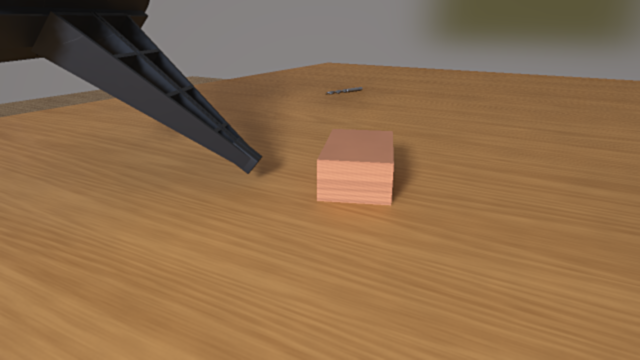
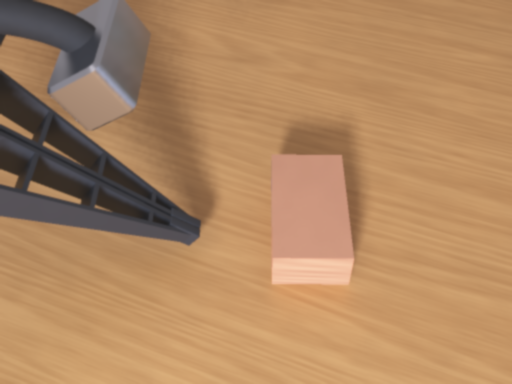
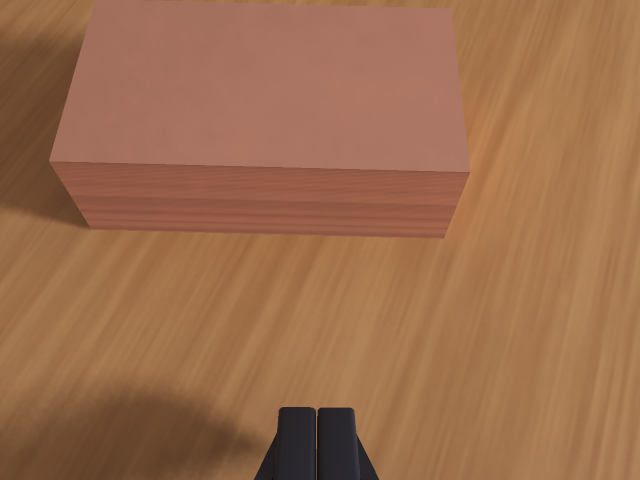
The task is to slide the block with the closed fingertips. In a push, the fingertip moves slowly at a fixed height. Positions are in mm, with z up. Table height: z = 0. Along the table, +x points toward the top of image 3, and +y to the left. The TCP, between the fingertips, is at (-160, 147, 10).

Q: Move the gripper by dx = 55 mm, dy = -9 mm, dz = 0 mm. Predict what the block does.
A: It slides, and turns counterclockwise by about 20° (seen from above).

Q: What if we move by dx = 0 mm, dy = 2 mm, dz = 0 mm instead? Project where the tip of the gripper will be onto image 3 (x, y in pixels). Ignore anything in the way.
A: (305, 433)

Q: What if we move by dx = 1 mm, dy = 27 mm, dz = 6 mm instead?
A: (130, 419)
